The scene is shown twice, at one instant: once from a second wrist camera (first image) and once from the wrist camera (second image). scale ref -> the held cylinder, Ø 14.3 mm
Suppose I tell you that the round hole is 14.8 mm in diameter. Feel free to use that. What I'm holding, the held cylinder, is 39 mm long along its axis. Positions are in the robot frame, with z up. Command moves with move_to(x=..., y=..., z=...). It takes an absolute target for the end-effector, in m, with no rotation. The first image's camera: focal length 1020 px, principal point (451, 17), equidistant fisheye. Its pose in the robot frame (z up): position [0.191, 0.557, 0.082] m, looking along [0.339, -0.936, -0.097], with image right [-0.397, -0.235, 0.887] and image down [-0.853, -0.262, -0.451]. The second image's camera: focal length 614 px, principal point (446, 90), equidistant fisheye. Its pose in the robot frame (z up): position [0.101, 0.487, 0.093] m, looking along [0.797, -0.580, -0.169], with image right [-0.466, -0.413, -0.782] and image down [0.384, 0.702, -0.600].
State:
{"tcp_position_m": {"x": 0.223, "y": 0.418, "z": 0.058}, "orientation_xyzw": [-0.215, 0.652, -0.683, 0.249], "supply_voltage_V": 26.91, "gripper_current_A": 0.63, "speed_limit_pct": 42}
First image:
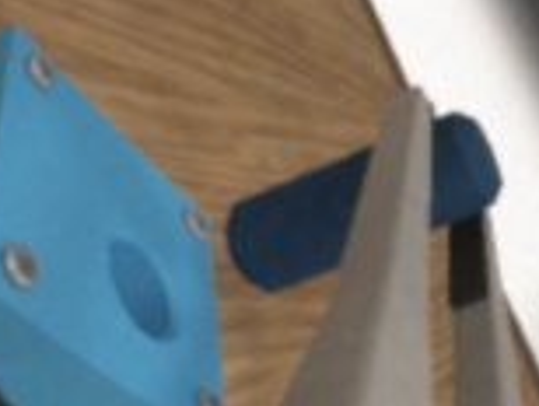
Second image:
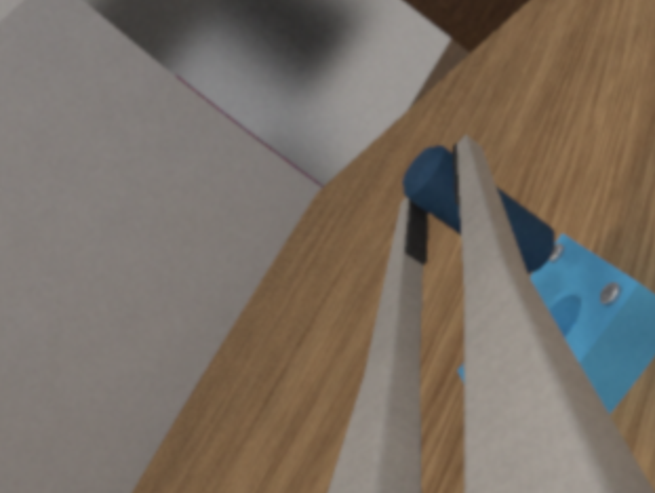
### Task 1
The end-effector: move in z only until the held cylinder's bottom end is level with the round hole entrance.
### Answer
move_to(x=0.223, y=0.418, z=0.048)
